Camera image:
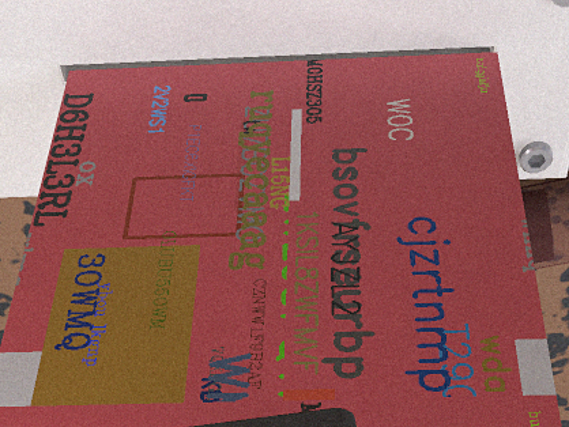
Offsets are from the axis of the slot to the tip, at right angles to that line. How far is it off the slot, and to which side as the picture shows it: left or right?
0.8 mm to the right

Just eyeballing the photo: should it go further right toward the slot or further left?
It should go further left.

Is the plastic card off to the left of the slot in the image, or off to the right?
It's off to the right.

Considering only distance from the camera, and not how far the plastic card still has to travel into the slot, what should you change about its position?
Move it farther from the camera

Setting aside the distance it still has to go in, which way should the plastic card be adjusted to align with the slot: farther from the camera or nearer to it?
Farther
